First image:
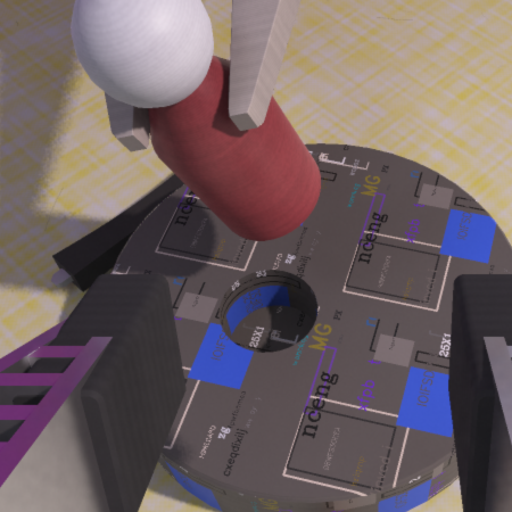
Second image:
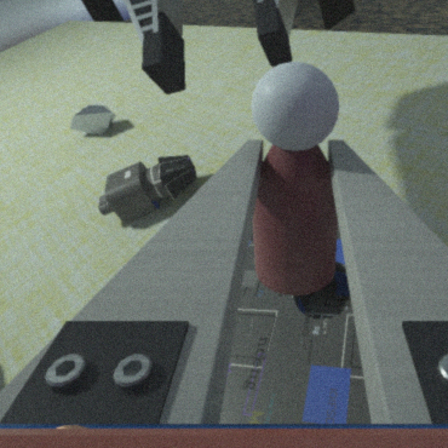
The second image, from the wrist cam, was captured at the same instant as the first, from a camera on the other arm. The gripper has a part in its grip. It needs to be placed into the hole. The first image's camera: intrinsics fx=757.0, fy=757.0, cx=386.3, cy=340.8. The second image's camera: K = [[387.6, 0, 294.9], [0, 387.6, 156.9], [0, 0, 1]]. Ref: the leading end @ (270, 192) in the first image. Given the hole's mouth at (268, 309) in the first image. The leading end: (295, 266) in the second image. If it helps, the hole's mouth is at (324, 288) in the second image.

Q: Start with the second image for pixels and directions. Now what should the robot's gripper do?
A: Swing the part's top 19° to the left and 7° nearer to the camera, pivoting on its leading end. Shift the part 6.7 mm to the right and 11.1 mm further from the camera. Then push it straight in.
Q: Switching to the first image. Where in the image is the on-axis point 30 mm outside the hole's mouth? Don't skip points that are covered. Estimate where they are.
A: (254, 241)
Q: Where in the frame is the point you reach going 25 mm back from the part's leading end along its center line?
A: (223, 134)
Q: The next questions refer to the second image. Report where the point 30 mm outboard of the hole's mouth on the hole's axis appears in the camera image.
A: (305, 241)
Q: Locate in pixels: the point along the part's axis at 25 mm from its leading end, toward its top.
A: (295, 203)
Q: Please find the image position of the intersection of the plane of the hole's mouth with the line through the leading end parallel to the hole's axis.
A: (319, 318)
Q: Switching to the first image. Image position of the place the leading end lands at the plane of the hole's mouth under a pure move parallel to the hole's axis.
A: (283, 272)
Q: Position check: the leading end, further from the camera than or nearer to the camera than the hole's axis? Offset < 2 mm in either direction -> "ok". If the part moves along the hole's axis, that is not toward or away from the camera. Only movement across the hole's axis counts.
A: further
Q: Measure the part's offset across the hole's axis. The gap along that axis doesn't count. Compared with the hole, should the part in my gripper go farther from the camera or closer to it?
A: It should go closer to the camera.
